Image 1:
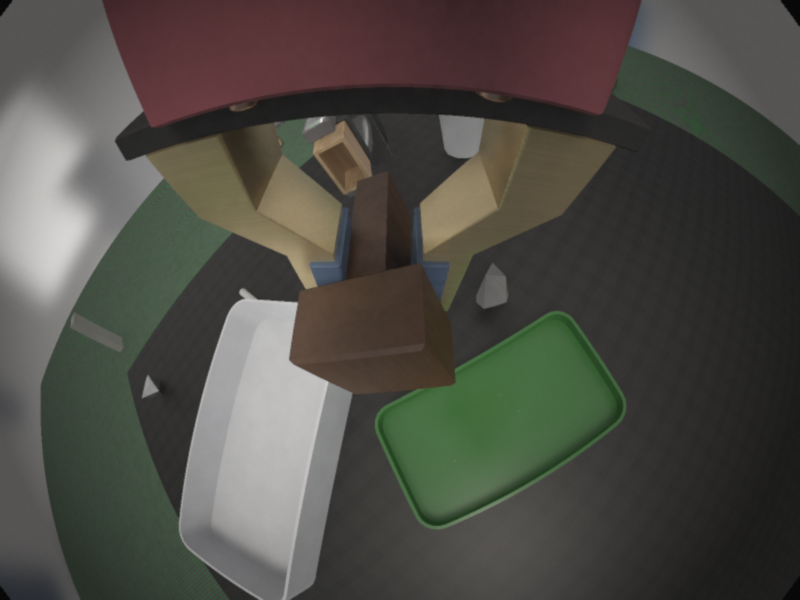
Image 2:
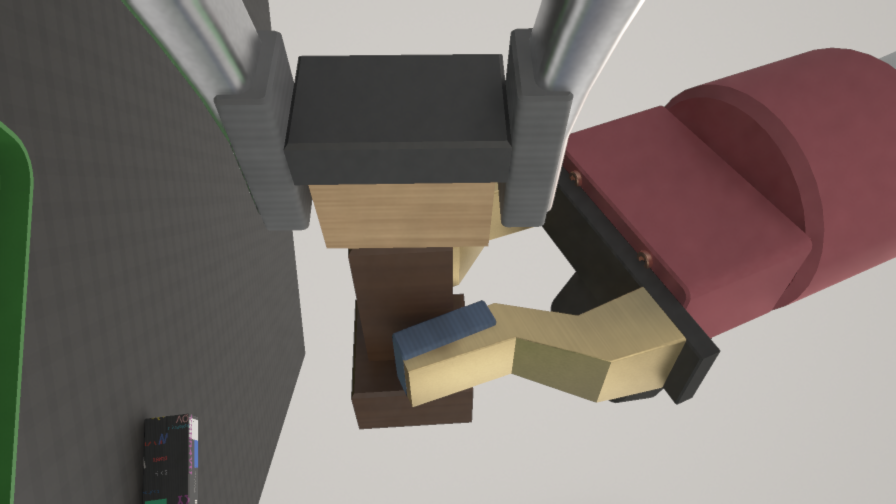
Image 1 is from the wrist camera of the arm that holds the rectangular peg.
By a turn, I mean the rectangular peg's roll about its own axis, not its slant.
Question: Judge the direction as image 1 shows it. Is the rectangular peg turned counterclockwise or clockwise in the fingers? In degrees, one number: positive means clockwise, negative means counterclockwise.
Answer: -21
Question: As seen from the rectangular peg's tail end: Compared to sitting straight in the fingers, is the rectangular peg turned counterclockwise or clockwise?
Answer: Counterclockwise
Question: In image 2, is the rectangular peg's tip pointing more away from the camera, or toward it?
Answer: Toward
